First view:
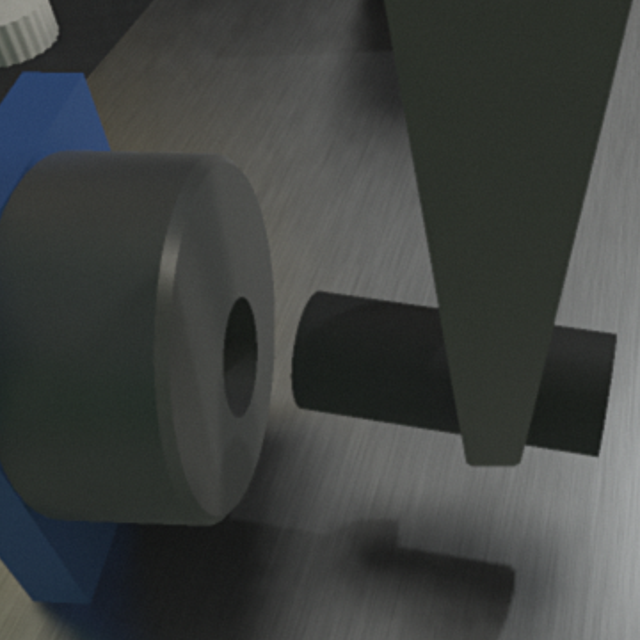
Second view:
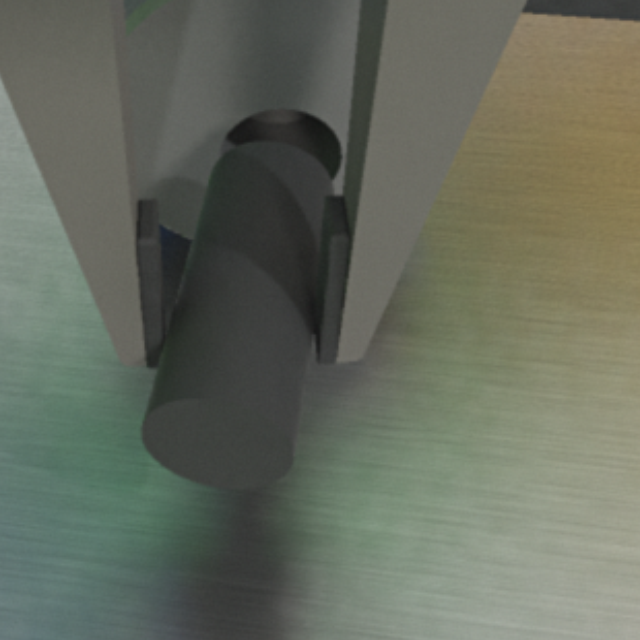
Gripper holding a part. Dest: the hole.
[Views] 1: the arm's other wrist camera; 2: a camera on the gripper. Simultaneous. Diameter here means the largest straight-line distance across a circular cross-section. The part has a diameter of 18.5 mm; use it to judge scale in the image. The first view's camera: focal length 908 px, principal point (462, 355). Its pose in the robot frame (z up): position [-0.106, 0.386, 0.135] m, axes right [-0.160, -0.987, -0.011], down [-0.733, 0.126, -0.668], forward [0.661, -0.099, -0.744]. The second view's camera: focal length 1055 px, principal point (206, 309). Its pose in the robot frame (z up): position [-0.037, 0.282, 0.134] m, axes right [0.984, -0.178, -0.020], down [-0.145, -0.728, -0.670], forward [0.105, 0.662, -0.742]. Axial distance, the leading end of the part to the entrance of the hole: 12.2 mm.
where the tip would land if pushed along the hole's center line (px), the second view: (270, 137)
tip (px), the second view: (271, 190)
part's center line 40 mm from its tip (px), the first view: (570, 389)
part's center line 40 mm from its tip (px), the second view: (224, 408)

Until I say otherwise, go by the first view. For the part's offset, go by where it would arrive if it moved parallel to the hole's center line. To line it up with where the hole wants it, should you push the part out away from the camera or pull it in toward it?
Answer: Push out

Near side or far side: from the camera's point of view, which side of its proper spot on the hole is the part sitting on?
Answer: Near side

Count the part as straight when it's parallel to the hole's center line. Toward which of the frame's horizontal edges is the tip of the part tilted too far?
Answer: Toward the top edge
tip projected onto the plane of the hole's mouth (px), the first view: (234, 347)

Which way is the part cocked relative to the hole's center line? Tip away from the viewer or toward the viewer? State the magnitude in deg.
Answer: away, 5.4°
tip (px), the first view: (312, 350)
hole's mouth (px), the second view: (280, 158)
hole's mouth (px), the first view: (241, 357)
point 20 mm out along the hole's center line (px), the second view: (283, 248)
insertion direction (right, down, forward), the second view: [0.03, -0.74, 0.67]
